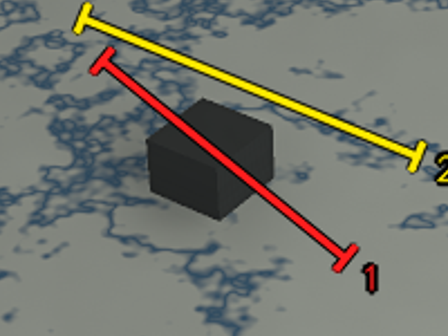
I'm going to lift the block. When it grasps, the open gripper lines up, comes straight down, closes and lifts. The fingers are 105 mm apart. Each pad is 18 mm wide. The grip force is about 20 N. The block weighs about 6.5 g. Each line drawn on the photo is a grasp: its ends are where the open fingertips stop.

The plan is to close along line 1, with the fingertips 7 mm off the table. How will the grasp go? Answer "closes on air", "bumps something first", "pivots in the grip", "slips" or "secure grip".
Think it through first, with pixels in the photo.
Open fingertips: [102, 60] and [345, 258]
Way in: clear.
The fingers overlap it by 8 mm from their tips.
Width at the pads: 25 mm
Once gripped, the pads press on it head-on.
Weight: about 6.5 g
Center of mass: [210, 158], 3 mm horizontally from the middle of where it's gripped
The pads can hold that.
Answer: secure grip
